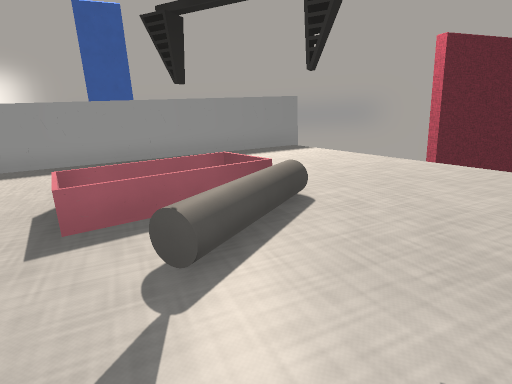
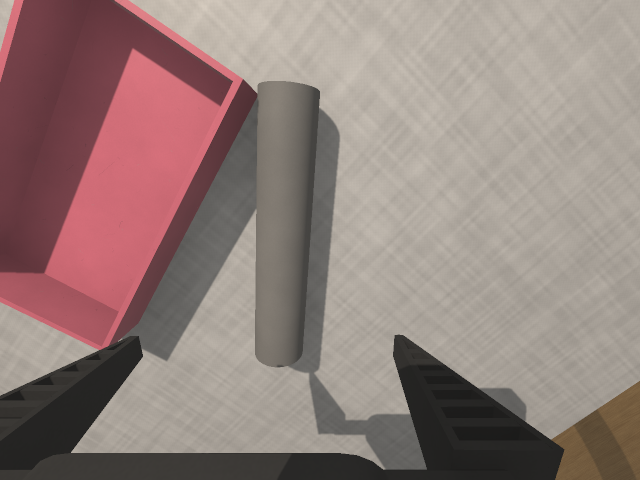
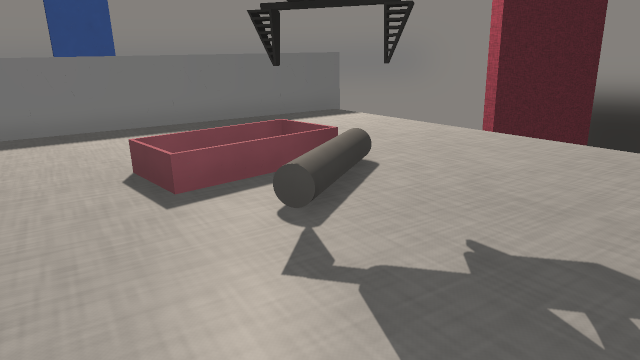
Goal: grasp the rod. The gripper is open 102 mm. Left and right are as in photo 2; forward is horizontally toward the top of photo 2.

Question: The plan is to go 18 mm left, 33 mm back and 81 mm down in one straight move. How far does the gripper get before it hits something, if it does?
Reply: All the way
